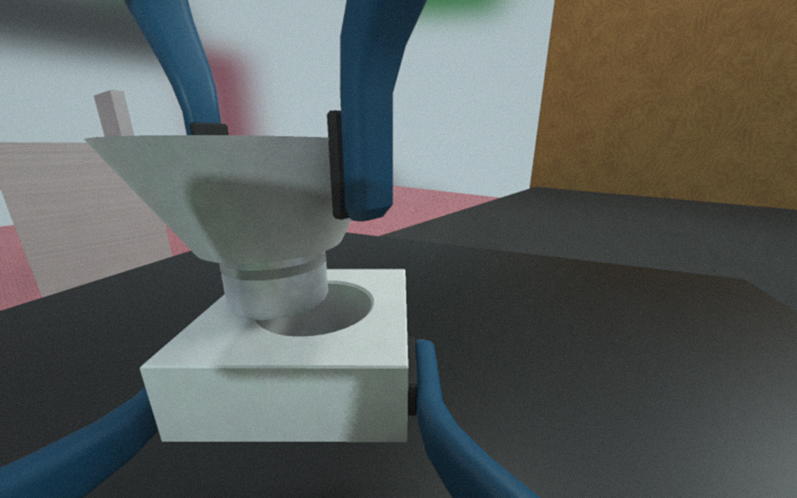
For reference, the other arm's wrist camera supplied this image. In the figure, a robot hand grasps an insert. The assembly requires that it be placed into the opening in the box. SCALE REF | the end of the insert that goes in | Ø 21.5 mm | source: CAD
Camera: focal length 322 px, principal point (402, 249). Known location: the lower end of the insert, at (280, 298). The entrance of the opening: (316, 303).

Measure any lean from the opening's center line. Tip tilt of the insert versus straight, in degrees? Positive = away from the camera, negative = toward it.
-2.3°
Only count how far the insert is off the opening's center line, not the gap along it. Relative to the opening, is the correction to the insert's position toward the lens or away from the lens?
Toward the lens
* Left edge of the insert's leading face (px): (230, 305)
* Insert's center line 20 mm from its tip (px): (269, 211)
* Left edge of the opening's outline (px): (257, 312)
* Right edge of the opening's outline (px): (369, 295)
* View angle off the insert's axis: 66.9 deg
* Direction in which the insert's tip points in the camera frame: [0.01, 0.96, 0.28]
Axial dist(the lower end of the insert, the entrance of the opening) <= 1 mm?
Yes
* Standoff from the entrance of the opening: 1 mm
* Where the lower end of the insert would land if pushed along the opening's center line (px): (280, 300)
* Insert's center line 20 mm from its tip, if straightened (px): (269, 211)
